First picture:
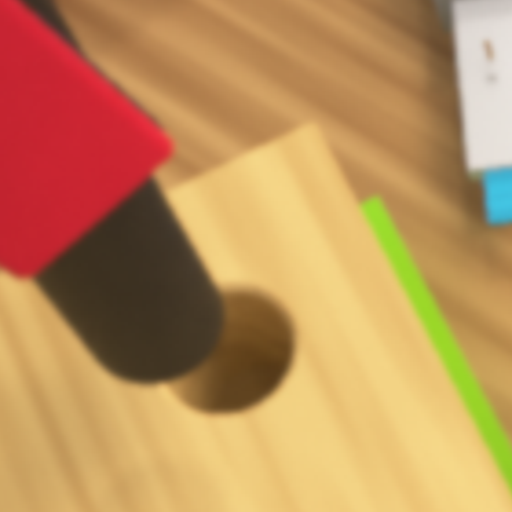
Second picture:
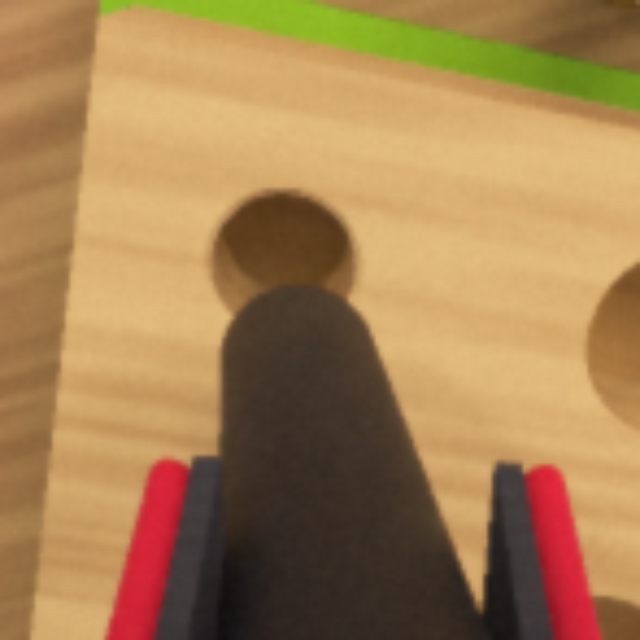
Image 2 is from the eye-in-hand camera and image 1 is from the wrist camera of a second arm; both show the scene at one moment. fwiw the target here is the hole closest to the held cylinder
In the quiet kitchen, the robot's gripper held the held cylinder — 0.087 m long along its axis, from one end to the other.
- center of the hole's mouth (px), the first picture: [224, 349]
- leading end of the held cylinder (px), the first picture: [153, 318]
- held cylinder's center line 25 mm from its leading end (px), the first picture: [100, 239]
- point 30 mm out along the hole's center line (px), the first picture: [164, 253]
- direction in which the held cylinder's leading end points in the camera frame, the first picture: [0.03, 0.31, 0.95]
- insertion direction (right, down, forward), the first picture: [0.07, 0.36, 0.93]
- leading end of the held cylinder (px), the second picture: [298, 361]
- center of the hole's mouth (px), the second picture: [283, 268]
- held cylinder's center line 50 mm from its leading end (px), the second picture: [333, 549]
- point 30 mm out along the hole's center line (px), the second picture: [278, 333]
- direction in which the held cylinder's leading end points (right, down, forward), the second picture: [-0.12, -0.39, 0.91]
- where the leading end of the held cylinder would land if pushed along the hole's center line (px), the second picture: [299, 312]
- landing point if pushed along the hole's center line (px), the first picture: [199, 384]
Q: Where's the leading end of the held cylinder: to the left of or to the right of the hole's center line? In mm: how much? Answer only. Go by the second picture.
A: right, 1.9 mm
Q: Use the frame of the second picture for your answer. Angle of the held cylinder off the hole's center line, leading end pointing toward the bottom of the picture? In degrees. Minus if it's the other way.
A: 0
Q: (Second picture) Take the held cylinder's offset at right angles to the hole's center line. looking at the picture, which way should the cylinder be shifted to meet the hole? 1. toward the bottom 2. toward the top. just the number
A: 2
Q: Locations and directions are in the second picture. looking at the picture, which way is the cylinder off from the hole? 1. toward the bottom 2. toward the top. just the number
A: 1
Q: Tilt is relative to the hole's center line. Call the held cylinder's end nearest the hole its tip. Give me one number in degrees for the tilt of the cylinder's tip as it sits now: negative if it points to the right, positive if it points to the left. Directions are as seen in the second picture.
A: +4°
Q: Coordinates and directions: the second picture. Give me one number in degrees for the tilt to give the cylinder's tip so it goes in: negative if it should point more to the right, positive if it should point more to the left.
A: -4°
